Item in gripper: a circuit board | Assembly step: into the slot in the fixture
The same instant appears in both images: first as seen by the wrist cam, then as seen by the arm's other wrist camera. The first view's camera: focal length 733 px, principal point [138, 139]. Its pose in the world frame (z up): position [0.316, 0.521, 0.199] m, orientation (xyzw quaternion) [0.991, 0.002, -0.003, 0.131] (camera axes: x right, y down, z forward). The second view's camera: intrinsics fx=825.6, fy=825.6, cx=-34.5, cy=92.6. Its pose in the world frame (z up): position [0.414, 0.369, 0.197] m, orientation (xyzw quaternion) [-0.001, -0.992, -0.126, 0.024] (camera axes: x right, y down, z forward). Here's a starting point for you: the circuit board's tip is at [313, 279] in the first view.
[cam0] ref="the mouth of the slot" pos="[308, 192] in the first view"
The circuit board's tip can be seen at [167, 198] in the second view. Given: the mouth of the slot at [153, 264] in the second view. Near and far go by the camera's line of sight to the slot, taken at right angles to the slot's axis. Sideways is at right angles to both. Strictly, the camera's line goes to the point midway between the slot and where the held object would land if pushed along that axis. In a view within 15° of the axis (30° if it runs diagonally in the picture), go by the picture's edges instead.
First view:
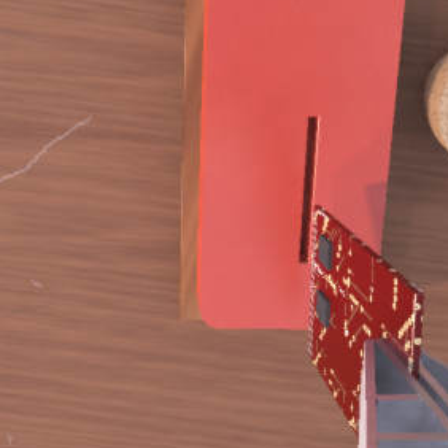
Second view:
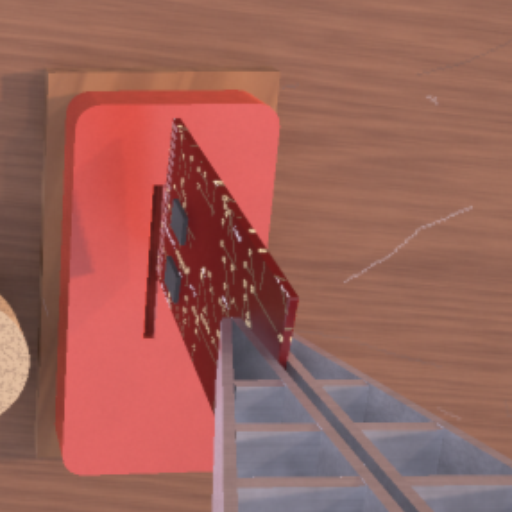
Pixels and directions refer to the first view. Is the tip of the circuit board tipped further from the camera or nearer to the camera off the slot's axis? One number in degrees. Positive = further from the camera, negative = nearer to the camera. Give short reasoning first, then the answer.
If it were straight, the circuit board would be seen about 29° from end-on
It's seen about 24° from end-on
Its back end leans 29 - 24 = 5° nearer to the camera, so its tip points further from the camera
=> +5
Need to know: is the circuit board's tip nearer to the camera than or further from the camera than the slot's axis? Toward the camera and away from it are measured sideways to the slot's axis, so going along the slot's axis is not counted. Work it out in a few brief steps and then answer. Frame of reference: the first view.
The first view: tip at [313, 279], slot at [308, 192]
The second view: tip at [167, 198], slot at [153, 264]
Let g be the gap along the axis, d the offset away from the first view's camera, and s the offset to the right in the first view
s ≈ -10.1 mm
In the first view it looks 19.4 mm out along the axis: 0.39 g + 0.92 d + 0.06 s = 19.4
In the second view it looks -10.8 mm out along the axis: 0.5 g - 0.86 d = -10.8
Solving: g = 9.1 mm, d = 17.9 mm
=> Further
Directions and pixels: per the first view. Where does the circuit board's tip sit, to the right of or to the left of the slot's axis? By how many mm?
Left, 10.1 mm
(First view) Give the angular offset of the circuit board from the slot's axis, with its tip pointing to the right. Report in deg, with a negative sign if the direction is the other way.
-5
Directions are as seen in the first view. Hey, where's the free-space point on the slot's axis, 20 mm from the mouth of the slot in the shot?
[327, 220]
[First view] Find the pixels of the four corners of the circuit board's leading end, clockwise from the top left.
[313, 205], [319, 205], [314, 352], [307, 352]
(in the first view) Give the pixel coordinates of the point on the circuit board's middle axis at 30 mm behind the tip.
[349, 325]
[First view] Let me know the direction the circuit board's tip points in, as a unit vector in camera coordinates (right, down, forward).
[-0.02, -0.14, 0.99]
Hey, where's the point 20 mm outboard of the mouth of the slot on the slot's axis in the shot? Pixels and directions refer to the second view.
[178, 305]
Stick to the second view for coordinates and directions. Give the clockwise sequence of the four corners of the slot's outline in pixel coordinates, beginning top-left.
[153, 185], [163, 185], [153, 338], [143, 339]
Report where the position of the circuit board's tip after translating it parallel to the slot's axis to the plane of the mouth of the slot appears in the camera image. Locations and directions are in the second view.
[156, 184]
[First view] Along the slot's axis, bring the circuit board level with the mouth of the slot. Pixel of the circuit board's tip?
[306, 264]
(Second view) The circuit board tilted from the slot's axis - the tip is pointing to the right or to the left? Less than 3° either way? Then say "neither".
neither
